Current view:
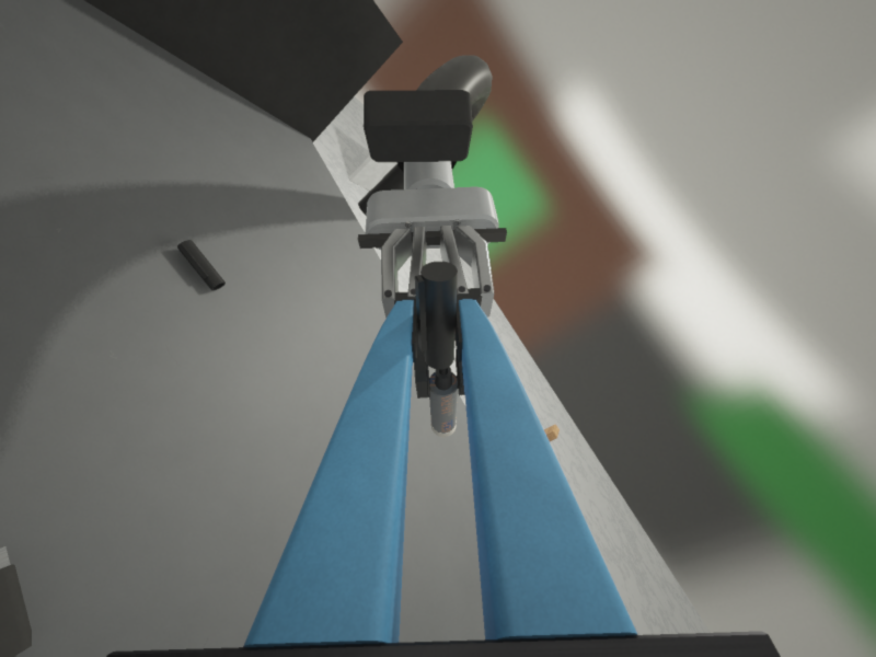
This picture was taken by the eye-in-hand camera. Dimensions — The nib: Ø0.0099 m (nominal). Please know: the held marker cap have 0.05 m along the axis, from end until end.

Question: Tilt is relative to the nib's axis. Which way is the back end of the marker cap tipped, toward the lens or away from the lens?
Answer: Away from the lens

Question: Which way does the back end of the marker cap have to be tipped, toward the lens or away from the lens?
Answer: Toward the lens

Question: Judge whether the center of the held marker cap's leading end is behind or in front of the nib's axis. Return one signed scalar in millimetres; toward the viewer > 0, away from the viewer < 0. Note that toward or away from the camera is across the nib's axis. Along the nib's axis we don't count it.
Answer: 4

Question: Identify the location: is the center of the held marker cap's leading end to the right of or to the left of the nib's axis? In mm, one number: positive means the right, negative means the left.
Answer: -2

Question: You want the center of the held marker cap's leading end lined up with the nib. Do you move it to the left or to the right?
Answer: Right
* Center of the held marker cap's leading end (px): (439, 358)
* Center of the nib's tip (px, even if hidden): (443, 363)
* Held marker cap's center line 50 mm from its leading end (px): (439, 271)
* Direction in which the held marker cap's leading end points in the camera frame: [0.00, 0.76, 0.65]
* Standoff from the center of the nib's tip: 11 mm
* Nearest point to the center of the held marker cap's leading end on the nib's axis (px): (443, 351)
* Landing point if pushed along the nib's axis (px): (439, 370)
